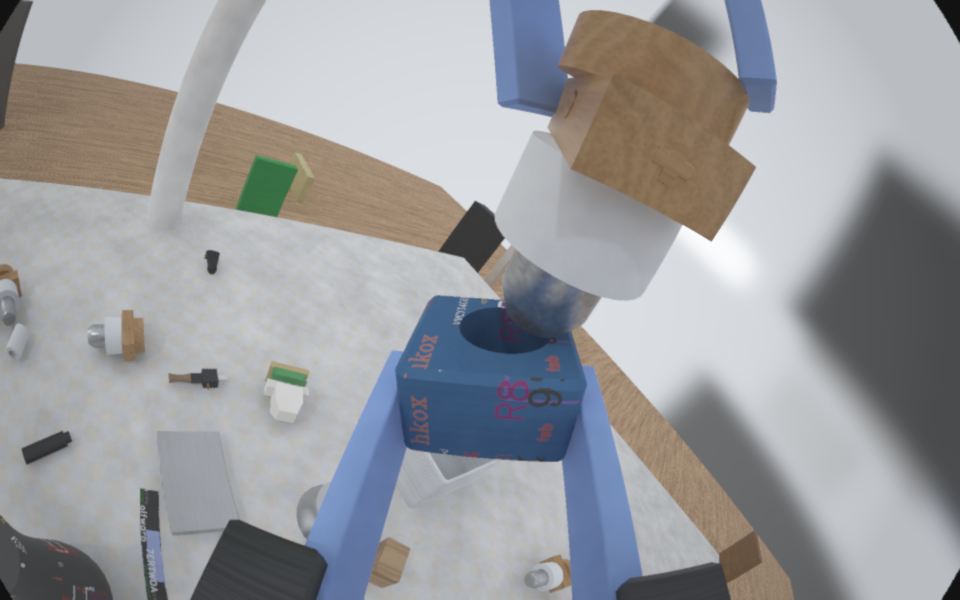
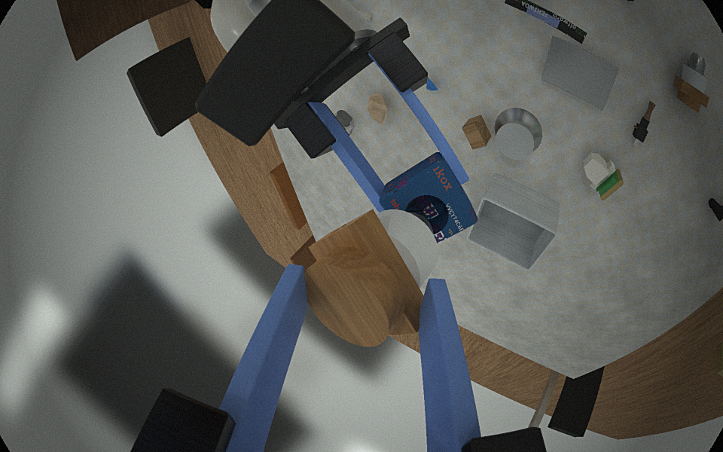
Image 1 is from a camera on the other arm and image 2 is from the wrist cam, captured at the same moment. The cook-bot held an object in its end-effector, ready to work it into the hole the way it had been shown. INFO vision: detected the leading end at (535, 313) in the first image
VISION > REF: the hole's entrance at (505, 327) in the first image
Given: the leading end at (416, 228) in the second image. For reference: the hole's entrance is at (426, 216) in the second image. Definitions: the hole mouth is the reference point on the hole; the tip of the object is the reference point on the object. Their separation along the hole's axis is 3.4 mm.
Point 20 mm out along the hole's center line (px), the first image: (512, 247)
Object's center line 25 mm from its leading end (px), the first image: (583, 225)
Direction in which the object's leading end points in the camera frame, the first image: [-0.31, 0.73, 0.60]
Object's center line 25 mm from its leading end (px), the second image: (395, 252)
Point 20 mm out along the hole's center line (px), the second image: (427, 235)
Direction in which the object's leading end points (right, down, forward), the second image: [0.54, -0.42, 0.73]
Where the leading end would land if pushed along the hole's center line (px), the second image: (417, 225)
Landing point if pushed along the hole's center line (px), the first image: (534, 326)
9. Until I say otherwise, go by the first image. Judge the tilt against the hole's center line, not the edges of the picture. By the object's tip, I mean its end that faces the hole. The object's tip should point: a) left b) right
b
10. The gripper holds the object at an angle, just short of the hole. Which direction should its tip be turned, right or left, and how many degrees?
Right, 17.6 degrees
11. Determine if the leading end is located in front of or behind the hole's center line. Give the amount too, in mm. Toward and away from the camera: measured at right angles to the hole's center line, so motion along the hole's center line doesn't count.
3 mm behind
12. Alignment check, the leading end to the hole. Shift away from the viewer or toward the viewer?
Toward
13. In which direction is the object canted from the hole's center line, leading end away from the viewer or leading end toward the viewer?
Away
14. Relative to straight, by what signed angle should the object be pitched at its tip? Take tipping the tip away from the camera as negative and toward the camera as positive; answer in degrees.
+10.6°
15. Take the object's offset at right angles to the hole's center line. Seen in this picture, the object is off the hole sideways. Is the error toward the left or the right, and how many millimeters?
Toward the right, 7 mm
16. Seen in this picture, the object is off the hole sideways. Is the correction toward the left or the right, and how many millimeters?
Toward the left, 7 mm
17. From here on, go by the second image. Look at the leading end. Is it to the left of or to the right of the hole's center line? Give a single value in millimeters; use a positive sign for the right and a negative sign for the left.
-5
